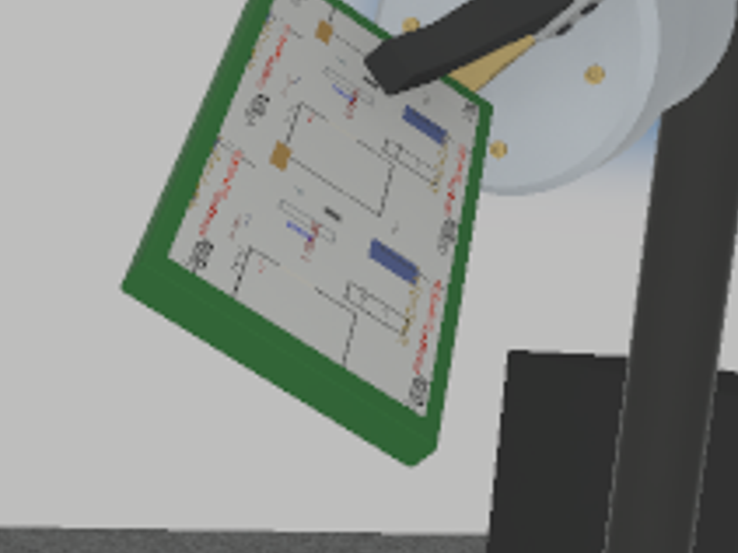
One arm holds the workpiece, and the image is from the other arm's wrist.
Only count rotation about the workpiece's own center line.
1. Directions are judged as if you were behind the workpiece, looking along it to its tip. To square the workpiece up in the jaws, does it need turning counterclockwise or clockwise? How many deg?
Counterclockwise, 6 degrees
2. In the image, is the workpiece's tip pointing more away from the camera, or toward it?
Toward
